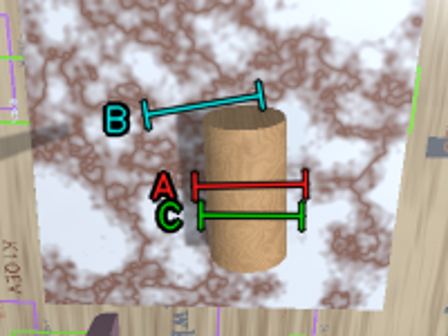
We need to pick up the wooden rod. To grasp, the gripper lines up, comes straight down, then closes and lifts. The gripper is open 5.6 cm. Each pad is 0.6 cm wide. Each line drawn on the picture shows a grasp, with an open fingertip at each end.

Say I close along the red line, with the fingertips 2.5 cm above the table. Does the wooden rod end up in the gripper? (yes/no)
yes
